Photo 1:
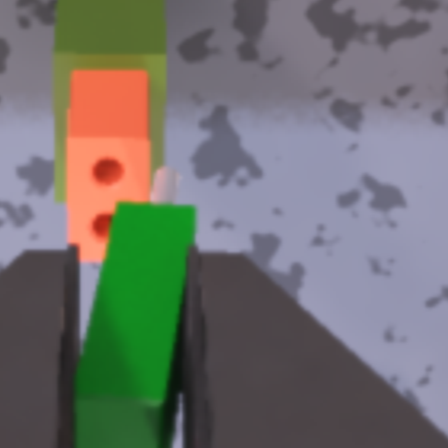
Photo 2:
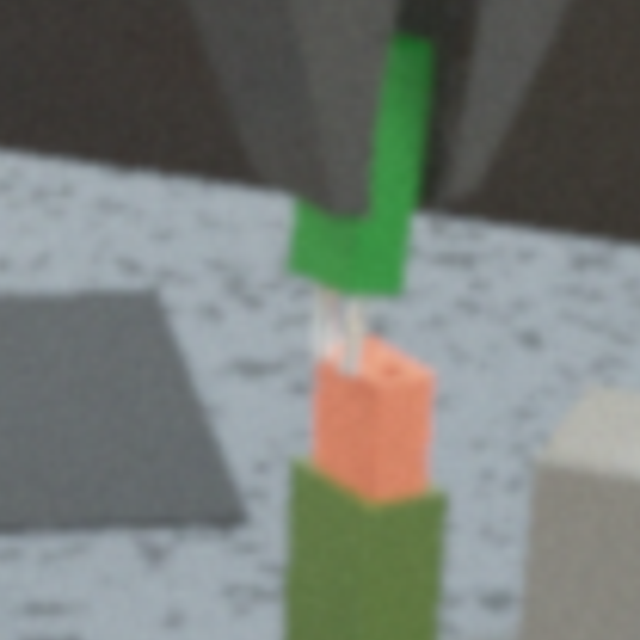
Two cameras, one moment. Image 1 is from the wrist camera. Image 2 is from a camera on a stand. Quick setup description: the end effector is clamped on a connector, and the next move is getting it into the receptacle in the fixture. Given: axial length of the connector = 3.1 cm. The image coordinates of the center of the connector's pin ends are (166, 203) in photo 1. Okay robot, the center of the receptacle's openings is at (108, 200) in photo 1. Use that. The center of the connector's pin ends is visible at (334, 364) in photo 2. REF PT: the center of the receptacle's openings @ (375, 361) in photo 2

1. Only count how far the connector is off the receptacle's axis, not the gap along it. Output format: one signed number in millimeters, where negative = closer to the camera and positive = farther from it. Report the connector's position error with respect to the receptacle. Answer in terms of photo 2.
-3

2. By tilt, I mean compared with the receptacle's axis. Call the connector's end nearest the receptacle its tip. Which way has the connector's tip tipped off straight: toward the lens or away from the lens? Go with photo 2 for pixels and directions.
Toward the lens, by 7°.
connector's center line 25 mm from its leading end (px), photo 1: (127, 407)
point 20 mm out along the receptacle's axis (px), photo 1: (105, 344)
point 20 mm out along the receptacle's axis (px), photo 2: (386, 156)
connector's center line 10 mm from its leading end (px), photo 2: (346, 260)
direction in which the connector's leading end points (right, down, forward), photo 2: [-0.10, 0.89, 0.44]
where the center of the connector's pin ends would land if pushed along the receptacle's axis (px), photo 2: (334, 369)
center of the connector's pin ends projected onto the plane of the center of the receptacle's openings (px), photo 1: (166, 200)
